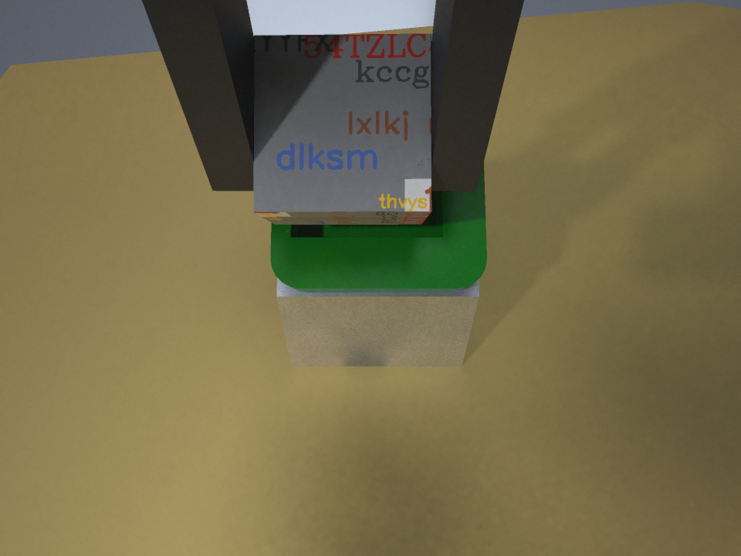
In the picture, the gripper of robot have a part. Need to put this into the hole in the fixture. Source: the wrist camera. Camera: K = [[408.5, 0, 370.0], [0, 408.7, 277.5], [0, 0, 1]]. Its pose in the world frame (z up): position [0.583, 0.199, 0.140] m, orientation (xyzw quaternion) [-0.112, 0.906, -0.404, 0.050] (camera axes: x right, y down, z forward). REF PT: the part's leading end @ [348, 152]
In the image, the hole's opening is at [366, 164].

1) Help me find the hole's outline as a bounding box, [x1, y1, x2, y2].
[290, 93, 443, 237]

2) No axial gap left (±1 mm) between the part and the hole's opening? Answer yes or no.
No

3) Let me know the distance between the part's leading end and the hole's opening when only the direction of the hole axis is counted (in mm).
10.0

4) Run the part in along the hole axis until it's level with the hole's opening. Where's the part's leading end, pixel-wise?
[350, 165]

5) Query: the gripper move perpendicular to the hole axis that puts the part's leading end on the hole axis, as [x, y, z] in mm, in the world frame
[-4.9, -1.7, 0.4]

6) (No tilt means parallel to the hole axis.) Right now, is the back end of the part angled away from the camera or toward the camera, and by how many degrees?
Toward the camera, 6 degrees

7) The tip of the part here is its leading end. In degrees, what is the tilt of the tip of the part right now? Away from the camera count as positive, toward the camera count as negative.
+6°

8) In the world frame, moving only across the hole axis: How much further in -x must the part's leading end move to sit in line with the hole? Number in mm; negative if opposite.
4.9

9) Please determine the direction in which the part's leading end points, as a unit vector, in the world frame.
[0.17, -0.72, -0.68]

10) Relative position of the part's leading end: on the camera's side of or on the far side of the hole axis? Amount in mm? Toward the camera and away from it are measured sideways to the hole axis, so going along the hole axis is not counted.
0.2 mm to the camera's side

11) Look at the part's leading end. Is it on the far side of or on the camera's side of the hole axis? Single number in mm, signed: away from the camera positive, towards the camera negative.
-0.2

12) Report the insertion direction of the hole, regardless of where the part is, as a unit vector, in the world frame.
[0.16, -0.64, -0.75]

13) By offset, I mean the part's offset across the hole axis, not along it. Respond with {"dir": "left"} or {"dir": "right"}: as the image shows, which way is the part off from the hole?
{"dir": "left"}

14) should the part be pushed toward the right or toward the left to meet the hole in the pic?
toward the right
